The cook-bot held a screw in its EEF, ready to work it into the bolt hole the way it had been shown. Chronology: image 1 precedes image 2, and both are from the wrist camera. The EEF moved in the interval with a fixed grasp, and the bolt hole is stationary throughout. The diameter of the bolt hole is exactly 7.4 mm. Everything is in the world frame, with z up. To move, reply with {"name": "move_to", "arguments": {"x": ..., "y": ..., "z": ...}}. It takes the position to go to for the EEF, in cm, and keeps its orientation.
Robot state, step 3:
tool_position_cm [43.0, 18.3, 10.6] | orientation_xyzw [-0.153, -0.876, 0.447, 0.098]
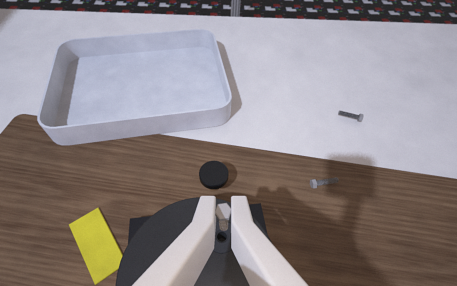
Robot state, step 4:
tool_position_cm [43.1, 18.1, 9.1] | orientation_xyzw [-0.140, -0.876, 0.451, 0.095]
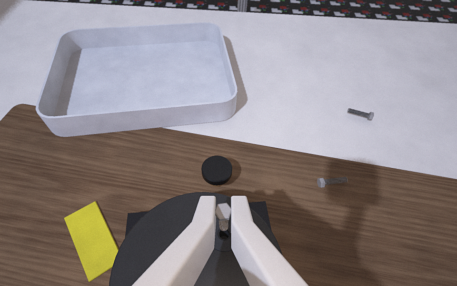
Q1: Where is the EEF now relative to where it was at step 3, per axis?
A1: [0.1, -0.2, -1.5]
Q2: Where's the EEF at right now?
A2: [43.1, 18.1, 9.1]
